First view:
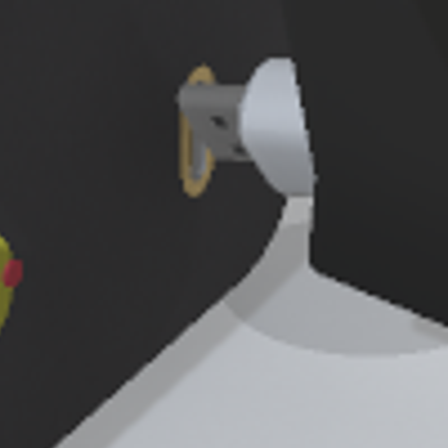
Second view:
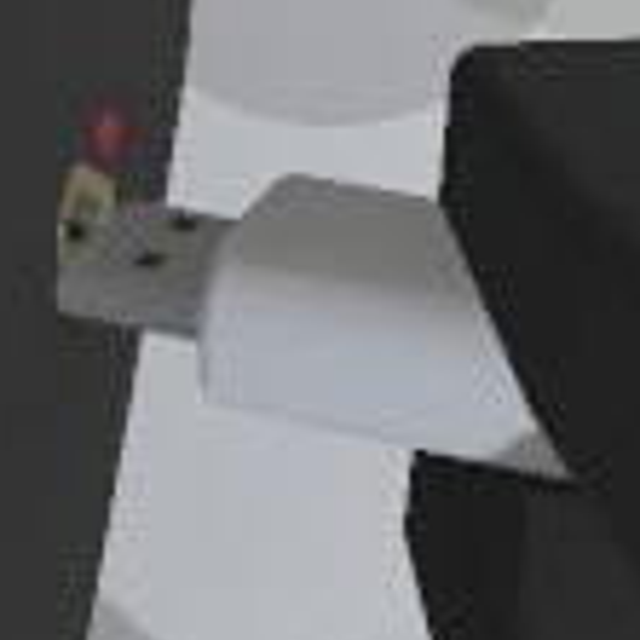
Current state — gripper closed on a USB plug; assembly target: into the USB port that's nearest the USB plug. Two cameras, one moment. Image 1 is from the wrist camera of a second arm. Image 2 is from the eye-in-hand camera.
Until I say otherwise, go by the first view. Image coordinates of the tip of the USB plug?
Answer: [200, 120]

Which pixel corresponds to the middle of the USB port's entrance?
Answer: [197, 131]

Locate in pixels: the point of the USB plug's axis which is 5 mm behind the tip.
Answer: [253, 124]

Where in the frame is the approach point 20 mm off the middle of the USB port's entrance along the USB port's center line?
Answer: [427, 182]

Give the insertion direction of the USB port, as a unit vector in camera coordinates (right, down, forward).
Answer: [-0.90, -0.17, 0.39]

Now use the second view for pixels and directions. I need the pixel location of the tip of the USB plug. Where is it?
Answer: [94, 253]

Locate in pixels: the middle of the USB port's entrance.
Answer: [86, 229]

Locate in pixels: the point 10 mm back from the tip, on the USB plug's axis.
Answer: [315, 299]

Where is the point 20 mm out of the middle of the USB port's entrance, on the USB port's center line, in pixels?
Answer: [548, 290]

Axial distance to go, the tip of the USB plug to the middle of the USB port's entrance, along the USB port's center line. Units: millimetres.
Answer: 1 mm

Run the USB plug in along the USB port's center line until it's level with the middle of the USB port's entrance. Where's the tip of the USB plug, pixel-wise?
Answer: [75, 250]

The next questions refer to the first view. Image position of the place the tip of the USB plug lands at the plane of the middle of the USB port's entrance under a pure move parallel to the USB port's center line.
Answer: [191, 118]

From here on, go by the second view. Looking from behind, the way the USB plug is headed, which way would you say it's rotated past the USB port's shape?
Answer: Counterclockwise.

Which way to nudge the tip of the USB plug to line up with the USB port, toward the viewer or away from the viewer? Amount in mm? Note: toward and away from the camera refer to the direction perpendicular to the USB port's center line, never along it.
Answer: 2 mm away

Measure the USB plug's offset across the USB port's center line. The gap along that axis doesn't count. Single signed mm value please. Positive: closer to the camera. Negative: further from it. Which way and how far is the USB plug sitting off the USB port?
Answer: 2

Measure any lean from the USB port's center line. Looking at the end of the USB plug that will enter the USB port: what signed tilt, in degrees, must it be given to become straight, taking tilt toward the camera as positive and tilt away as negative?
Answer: 9.6°

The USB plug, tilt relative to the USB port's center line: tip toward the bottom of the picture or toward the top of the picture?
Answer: up

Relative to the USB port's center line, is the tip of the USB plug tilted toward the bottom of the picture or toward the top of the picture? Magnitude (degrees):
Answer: 3.5° up

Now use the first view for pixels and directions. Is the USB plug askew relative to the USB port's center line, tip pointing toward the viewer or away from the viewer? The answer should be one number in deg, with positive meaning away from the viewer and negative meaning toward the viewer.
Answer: 8.0

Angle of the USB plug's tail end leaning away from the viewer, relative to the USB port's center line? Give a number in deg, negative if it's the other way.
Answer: -8.0
